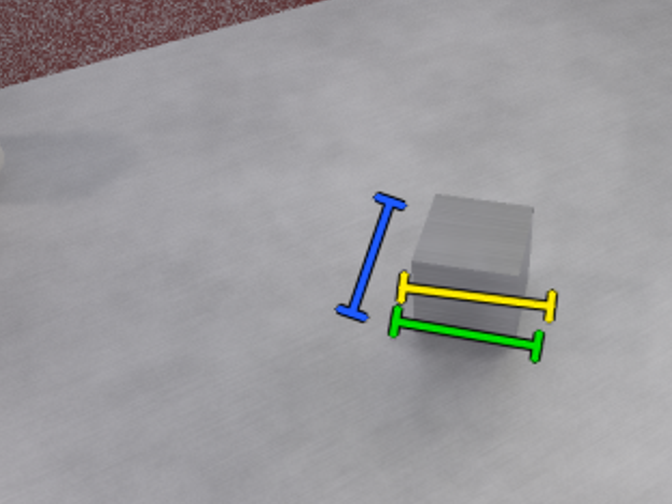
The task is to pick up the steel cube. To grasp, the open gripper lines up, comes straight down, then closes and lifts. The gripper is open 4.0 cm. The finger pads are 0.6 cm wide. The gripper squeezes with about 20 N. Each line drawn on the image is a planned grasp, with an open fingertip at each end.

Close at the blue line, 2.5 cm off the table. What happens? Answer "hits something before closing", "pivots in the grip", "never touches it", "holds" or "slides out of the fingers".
never touches it
